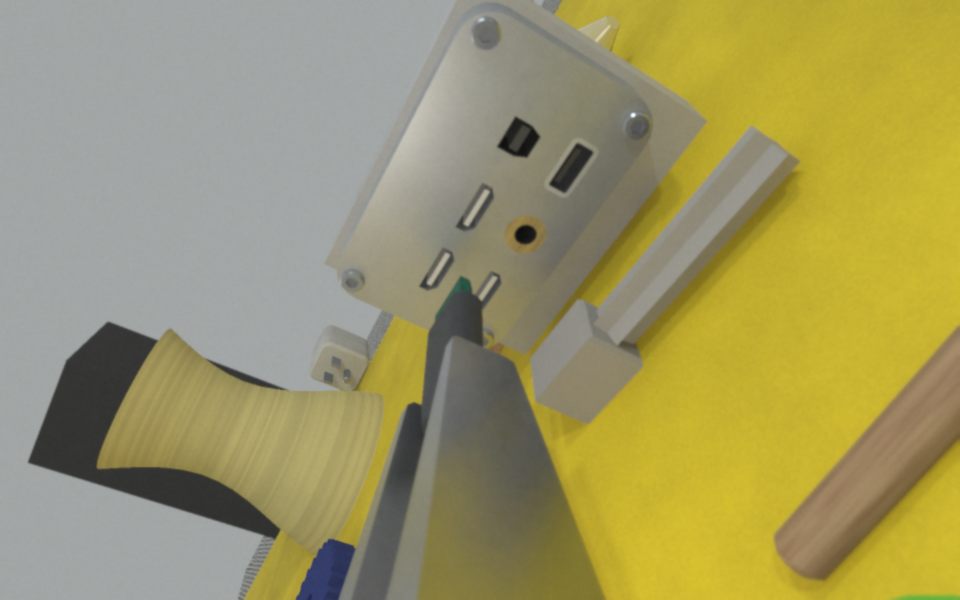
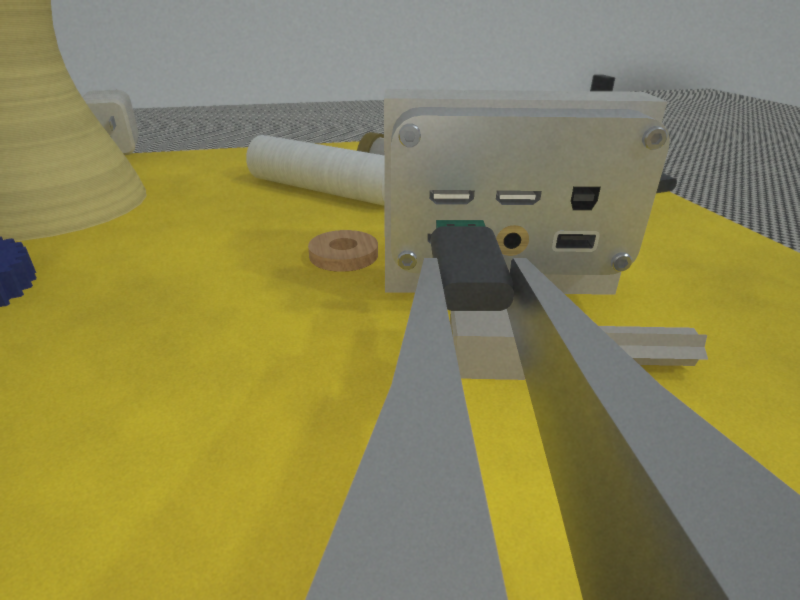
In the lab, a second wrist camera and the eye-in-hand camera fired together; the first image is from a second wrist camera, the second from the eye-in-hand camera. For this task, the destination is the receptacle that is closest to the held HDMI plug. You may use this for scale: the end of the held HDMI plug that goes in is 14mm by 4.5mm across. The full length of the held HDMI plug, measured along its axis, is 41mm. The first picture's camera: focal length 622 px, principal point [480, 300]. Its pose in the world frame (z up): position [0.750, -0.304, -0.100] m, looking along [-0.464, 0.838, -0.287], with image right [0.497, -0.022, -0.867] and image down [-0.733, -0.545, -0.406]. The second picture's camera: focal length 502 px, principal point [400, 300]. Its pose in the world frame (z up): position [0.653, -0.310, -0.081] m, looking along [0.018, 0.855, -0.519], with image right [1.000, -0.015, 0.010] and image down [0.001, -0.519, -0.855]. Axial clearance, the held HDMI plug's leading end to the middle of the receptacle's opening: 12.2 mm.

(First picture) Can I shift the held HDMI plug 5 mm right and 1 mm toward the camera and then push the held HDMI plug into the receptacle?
Not yet. That move goes the wrong way. Shift the held HDMI plug 5 mm left and 1 mm toward the camera. Then guide it straight in.
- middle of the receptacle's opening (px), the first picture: [438, 270]
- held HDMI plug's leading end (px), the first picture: [455, 299]
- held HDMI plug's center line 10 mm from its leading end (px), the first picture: [454, 321]
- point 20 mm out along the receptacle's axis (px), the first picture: [434, 313]
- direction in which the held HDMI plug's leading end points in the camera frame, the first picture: [-0.01, -0.56, 0.83]
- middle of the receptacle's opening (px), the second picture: [451, 197]
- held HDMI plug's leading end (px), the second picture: [459, 226]
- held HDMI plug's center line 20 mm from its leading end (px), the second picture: [466, 256]
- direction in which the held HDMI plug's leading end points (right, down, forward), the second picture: [0.00, -0.52, 0.85]
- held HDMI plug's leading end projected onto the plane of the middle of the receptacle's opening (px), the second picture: [455, 211]
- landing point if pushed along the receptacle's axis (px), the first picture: [456, 274]
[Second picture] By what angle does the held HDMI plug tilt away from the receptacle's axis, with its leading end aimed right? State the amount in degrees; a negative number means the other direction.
0
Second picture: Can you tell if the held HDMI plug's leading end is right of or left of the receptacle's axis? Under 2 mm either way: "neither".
neither
